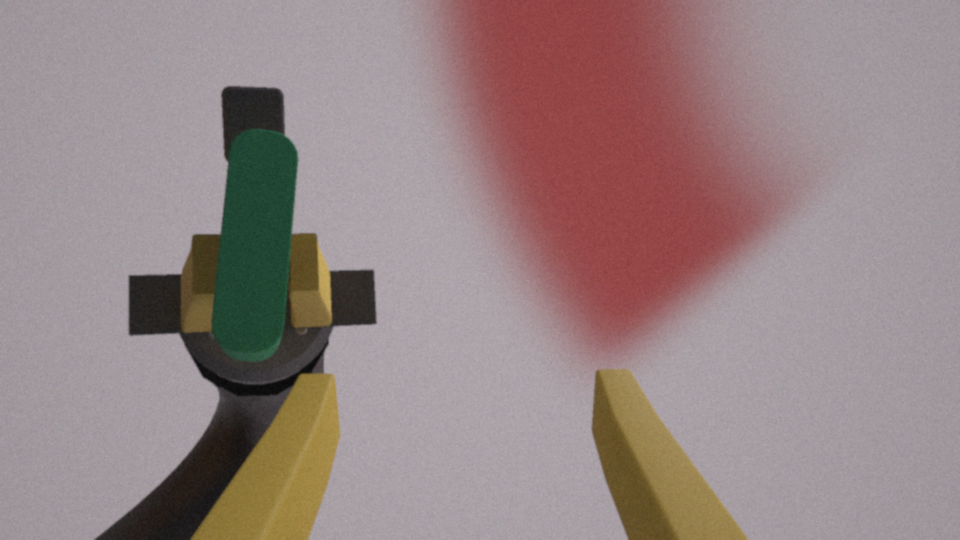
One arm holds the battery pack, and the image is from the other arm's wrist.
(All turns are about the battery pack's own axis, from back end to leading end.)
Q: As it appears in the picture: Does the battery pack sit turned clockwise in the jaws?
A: Yes
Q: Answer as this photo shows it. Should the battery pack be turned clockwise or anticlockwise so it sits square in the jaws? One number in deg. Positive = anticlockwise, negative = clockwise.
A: 6
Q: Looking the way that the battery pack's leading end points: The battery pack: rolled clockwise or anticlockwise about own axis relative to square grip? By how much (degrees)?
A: 6° anticlockwise
